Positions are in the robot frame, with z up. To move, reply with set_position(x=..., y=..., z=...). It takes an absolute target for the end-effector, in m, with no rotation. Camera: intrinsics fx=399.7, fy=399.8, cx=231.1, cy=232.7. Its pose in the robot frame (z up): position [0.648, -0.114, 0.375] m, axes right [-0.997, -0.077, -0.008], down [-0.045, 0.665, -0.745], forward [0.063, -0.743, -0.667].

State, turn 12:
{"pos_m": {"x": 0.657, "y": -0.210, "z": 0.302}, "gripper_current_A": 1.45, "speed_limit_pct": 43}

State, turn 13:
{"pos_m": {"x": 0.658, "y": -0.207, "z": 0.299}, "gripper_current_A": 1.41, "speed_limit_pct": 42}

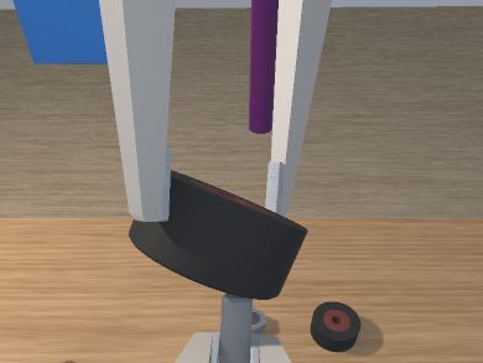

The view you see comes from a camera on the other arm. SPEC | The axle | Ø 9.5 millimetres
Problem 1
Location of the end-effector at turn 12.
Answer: {"x": 0.657, "y": -0.210, "z": 0.302}
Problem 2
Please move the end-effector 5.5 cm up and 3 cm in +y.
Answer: set_position(x=0.658, y=-0.177, z=0.354)
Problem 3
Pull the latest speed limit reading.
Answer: 42%
